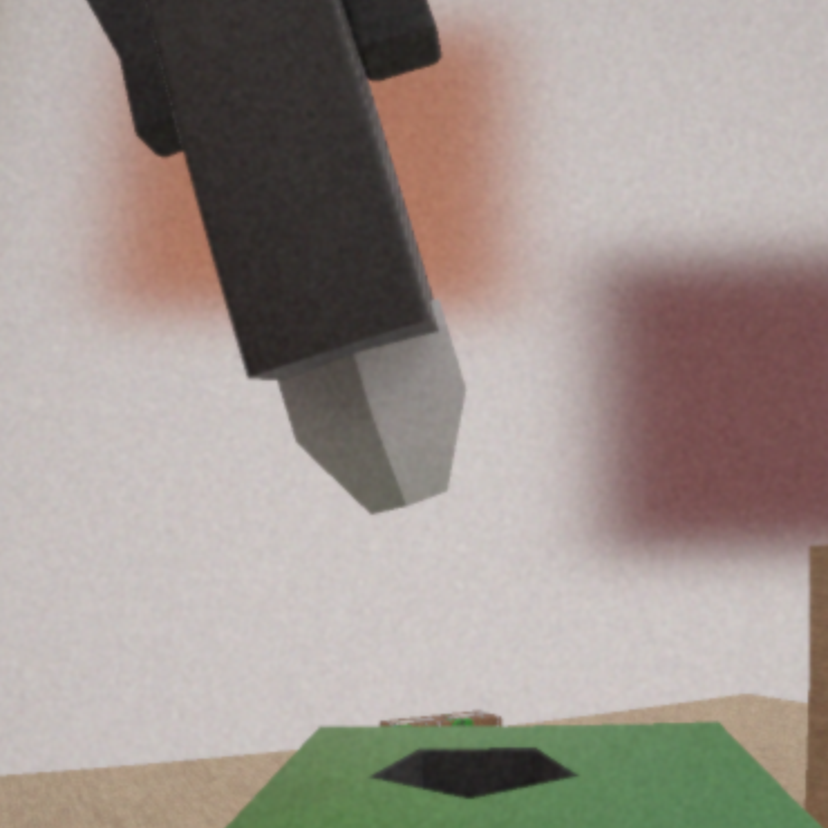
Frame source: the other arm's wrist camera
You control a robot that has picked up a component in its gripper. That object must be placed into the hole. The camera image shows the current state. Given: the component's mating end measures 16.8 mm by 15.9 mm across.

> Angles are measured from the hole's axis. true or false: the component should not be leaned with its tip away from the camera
true
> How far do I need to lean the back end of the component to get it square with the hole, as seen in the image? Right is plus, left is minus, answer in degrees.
16°
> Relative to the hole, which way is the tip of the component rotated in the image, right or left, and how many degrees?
Right, 16 degrees
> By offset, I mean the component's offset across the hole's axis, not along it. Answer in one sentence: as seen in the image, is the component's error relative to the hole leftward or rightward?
Its error is leftward.
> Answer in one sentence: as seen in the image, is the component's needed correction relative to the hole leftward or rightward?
Its needed correction is rightward.
